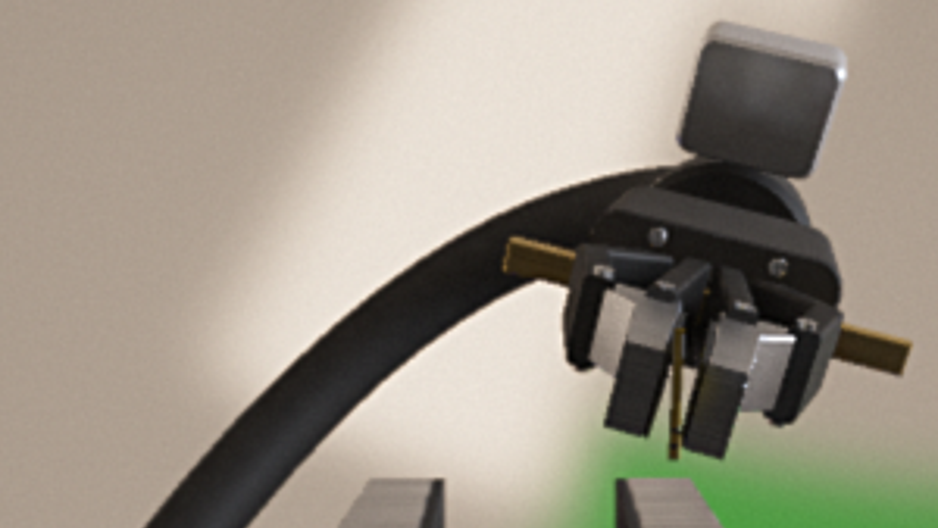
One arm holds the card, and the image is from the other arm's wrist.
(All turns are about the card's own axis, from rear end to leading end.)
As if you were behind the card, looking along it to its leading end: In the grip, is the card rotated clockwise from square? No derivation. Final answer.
Yes
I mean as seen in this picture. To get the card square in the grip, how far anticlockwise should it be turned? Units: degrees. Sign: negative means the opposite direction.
-13
